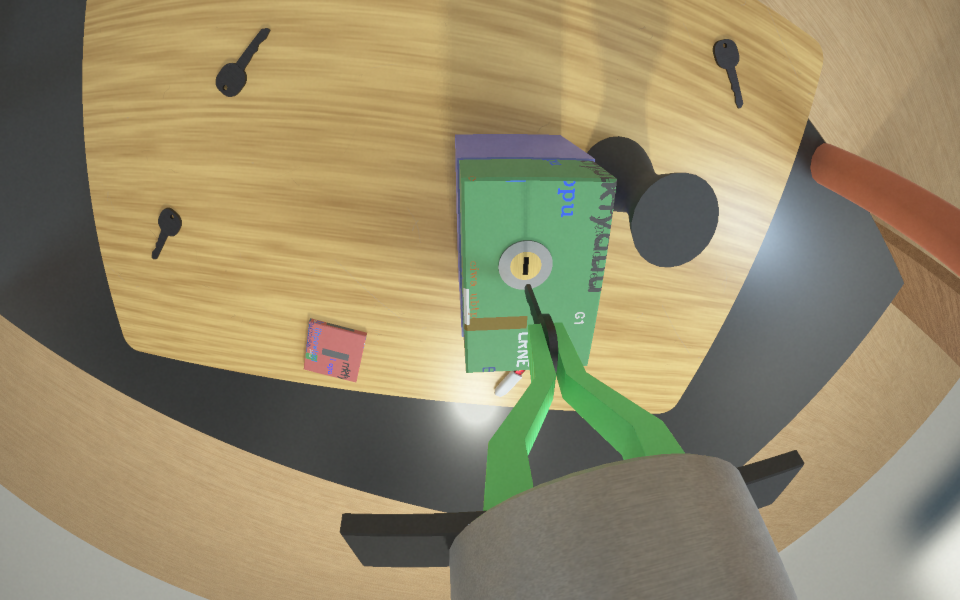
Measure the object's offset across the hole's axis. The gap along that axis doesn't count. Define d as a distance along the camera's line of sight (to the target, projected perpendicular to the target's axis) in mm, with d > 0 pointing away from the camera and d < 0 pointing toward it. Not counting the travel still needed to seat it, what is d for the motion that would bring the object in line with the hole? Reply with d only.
-8.1
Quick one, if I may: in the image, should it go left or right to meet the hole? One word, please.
right
